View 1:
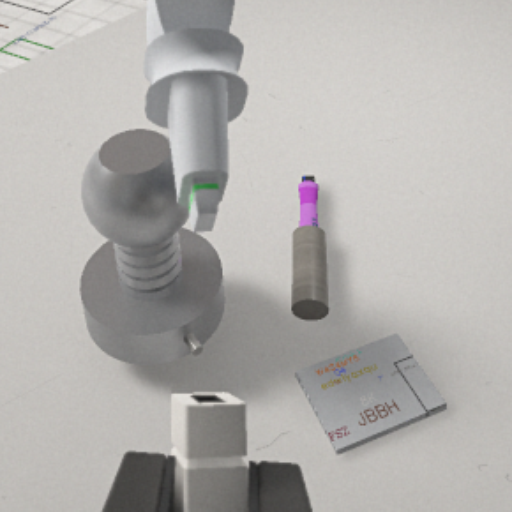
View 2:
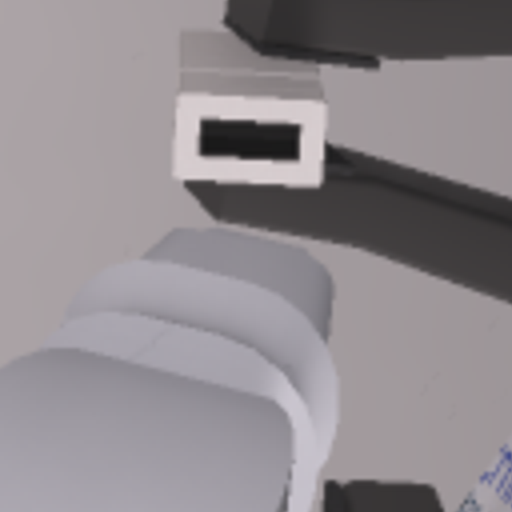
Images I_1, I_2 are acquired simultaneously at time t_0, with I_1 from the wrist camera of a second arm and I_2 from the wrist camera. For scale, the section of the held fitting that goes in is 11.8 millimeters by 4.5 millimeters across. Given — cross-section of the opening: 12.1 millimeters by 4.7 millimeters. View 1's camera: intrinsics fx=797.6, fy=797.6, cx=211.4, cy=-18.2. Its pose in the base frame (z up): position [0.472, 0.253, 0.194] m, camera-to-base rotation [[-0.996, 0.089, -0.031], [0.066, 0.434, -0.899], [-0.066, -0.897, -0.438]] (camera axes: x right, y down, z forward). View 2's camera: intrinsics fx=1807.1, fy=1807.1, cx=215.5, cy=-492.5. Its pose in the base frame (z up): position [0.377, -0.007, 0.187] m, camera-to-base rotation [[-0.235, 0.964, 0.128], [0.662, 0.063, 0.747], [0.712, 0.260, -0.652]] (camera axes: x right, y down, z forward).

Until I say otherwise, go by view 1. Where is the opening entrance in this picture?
(206, 398)
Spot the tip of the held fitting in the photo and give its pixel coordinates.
(205, 223)
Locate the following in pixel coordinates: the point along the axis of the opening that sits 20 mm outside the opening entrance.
(206, 275)
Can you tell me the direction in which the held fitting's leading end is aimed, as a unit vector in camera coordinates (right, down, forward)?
[0.08, 0.80, -0.59]
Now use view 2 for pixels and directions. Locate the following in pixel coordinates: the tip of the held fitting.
(258, 253)
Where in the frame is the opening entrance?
(249, 140)
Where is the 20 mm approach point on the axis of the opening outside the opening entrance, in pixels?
(255, 214)
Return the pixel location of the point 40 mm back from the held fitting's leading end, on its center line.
(147, 477)
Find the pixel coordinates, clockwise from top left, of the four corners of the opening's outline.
(200, 117), (301, 123), (299, 162), (197, 156)
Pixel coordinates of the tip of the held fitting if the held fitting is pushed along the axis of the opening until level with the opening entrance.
(249, 140)
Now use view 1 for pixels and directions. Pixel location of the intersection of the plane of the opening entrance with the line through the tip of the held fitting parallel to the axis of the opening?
(206, 398)
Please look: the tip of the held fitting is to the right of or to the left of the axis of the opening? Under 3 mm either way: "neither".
neither
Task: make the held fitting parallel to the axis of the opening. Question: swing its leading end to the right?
no
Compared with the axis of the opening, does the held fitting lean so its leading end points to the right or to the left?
right
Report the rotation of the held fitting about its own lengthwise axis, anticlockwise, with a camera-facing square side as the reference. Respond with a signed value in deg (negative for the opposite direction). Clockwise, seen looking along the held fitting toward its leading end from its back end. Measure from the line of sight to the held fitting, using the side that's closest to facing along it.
6.9
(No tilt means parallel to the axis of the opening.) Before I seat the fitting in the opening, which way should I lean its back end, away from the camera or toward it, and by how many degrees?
Toward the camera, by 14.6 degrees.
